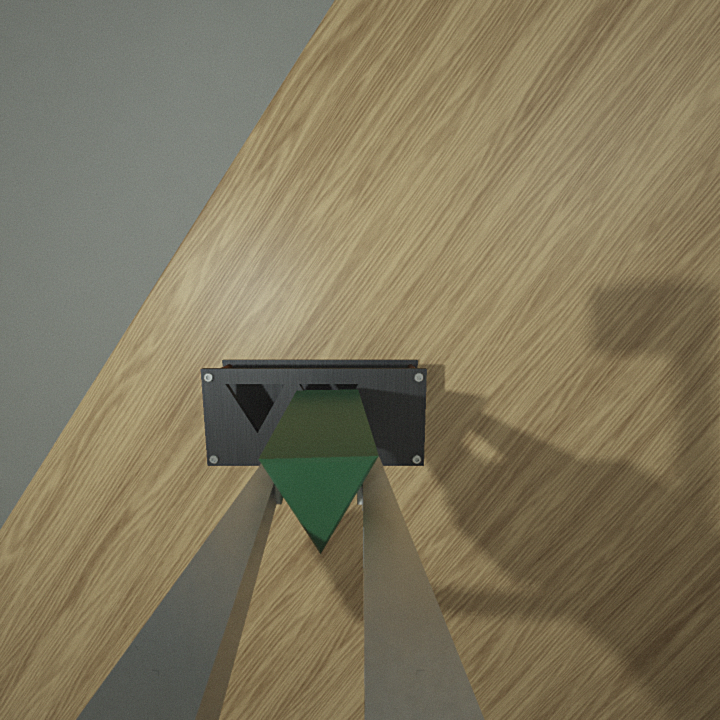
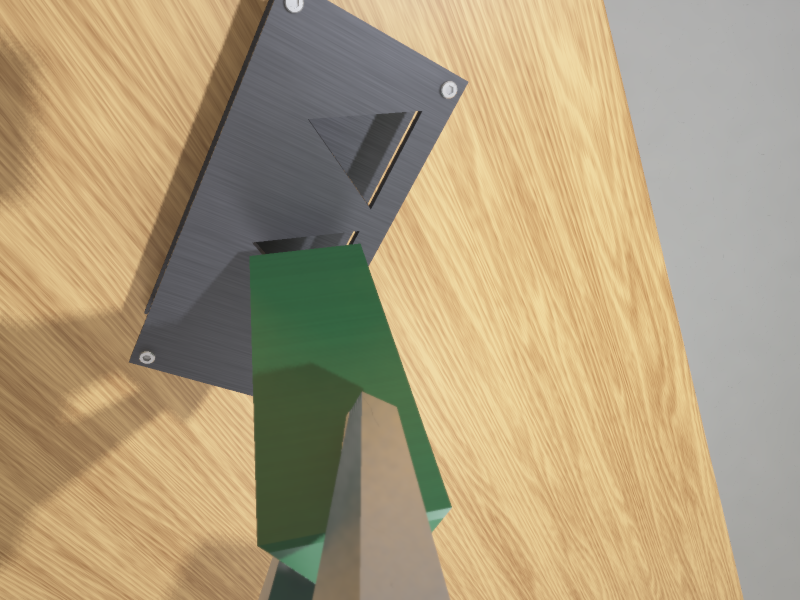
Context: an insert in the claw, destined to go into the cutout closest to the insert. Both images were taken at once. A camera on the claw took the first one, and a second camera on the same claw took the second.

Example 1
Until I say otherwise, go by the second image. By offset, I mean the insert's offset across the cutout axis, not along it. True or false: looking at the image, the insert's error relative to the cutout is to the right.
False
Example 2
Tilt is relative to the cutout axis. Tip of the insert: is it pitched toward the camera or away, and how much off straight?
Toward, 5°
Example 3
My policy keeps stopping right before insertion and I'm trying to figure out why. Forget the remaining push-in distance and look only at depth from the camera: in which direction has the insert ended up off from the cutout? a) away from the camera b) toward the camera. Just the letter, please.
b
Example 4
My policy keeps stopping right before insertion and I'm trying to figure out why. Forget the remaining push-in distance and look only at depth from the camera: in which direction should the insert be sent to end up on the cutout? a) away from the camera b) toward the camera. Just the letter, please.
a
